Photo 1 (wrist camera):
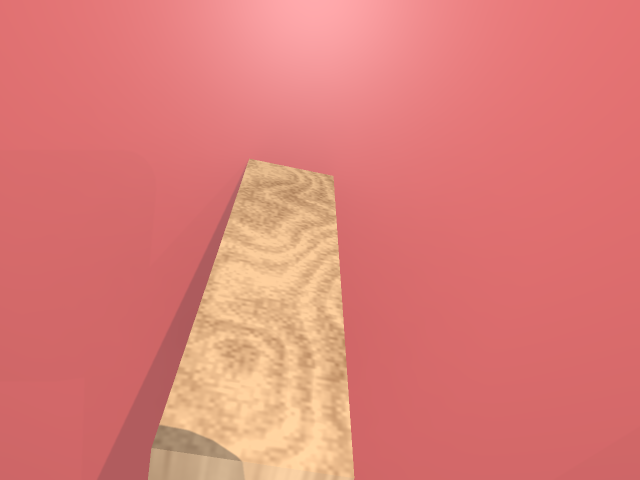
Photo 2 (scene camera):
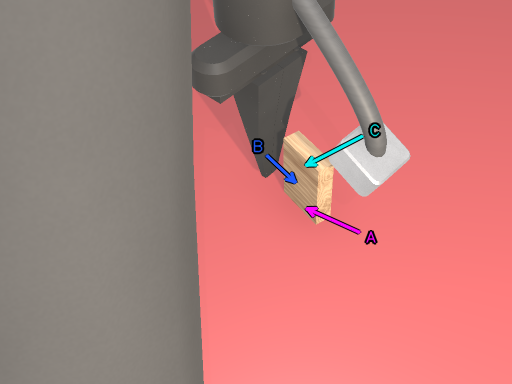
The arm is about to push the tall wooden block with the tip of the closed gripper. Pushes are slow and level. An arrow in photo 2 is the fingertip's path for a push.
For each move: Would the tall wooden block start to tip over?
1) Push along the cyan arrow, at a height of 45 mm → Yes
